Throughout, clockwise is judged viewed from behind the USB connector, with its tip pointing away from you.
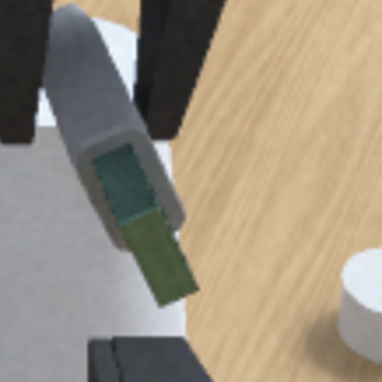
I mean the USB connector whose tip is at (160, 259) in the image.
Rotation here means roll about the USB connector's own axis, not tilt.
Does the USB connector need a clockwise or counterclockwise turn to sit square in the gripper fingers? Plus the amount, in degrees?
28 deg counterclockwise
